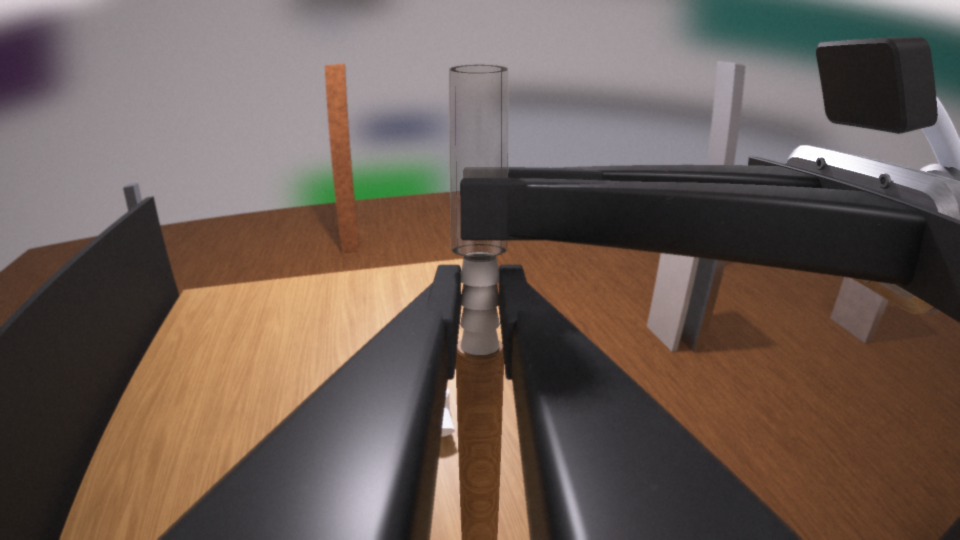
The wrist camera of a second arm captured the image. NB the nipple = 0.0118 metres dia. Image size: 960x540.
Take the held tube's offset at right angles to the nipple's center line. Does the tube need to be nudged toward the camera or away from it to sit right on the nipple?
Away from it
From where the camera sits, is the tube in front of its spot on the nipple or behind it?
in front
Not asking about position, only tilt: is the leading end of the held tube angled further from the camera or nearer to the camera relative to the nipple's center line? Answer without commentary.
Nearer
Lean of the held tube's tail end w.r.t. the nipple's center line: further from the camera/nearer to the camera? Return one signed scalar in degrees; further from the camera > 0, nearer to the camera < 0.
+3
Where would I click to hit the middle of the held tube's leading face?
[479, 250]
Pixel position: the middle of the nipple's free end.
[480, 256]
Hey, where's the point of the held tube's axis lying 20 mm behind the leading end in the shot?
[478, 177]
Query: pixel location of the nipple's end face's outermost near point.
[480, 262]
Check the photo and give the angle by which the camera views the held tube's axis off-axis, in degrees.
76
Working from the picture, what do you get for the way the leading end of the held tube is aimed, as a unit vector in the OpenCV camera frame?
[0.00, 0.96, 0.28]
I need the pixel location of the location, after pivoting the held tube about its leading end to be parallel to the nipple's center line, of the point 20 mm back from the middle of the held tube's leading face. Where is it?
[479, 177]
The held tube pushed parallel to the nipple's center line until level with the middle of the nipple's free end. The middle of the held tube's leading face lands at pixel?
[479, 258]
